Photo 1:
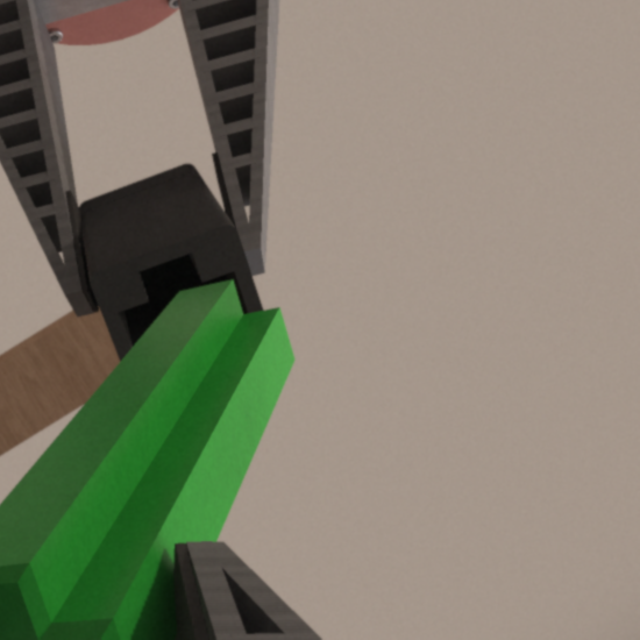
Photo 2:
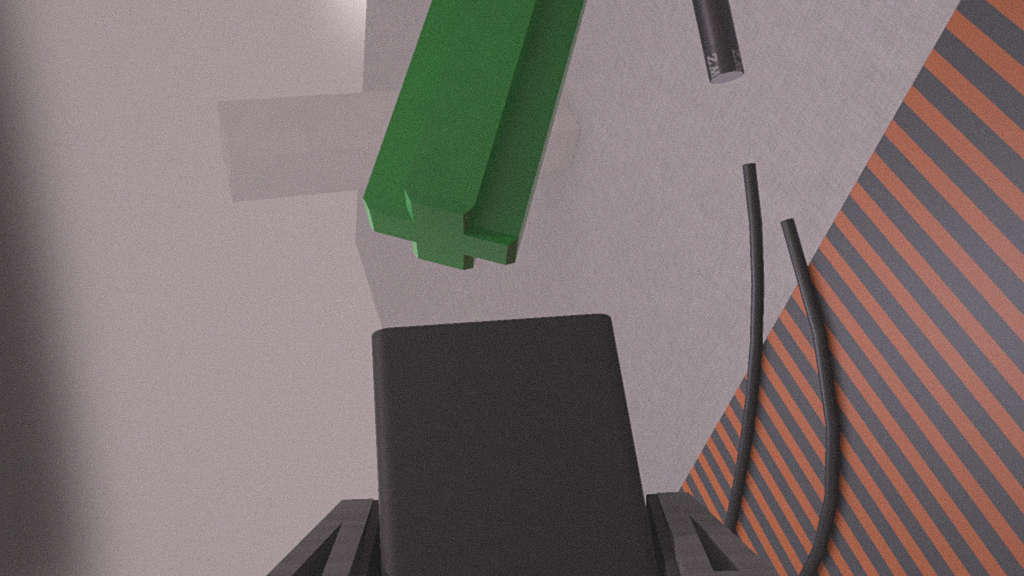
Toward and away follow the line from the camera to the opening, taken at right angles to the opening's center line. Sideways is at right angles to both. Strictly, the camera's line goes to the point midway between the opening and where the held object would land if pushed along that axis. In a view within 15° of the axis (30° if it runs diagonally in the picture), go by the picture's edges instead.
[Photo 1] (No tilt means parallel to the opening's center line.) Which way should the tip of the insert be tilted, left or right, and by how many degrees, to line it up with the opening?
Left, 20 degrees
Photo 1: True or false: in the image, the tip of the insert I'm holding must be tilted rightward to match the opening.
False
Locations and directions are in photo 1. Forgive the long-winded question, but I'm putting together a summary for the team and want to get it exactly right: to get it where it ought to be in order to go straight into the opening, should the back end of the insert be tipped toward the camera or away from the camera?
Away
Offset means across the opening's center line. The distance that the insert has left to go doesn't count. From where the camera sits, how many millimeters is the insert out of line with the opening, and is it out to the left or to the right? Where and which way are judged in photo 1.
5.0 mm, to the right
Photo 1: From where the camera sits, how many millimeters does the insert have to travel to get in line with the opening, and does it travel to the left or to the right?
5.0 mm, to the left
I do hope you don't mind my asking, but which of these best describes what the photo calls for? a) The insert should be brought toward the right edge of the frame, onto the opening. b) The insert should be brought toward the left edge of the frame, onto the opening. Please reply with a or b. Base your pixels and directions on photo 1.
b
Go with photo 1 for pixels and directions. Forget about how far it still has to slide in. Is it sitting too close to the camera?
Yes
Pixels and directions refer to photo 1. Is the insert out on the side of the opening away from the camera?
No
